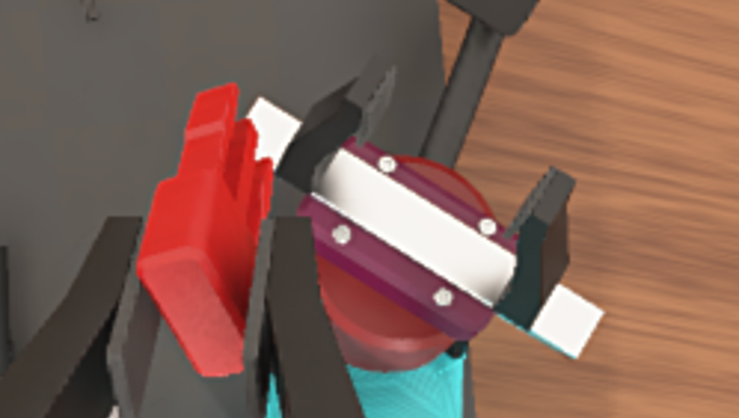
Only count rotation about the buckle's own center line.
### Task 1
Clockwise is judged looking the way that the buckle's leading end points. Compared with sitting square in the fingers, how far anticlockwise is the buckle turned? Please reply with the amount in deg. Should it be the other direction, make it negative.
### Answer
+19.0
